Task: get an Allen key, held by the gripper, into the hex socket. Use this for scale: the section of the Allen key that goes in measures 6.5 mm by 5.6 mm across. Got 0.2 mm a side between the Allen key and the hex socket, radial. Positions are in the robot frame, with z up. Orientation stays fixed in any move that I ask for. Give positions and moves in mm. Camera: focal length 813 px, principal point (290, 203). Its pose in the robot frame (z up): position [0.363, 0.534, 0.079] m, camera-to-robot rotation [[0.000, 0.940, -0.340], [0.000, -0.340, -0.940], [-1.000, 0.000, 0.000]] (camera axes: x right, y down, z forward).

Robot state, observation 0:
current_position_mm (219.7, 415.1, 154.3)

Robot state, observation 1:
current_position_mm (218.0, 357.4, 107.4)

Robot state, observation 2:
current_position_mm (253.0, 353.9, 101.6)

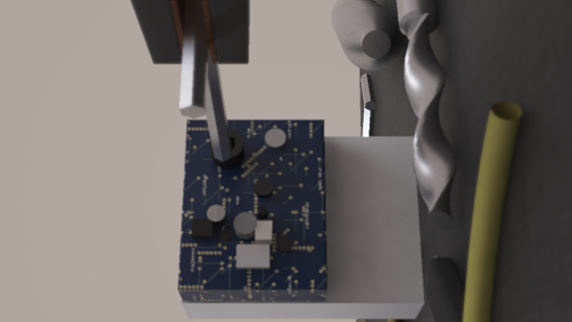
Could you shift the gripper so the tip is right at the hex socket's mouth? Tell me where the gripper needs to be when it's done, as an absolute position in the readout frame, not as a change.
(247.4, 350.0, 101.0)
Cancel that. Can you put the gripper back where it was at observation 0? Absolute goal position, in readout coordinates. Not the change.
(219.7, 415.1, 154.3)
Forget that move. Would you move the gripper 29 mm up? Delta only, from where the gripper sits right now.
(0.0, 0.0, 29.0)
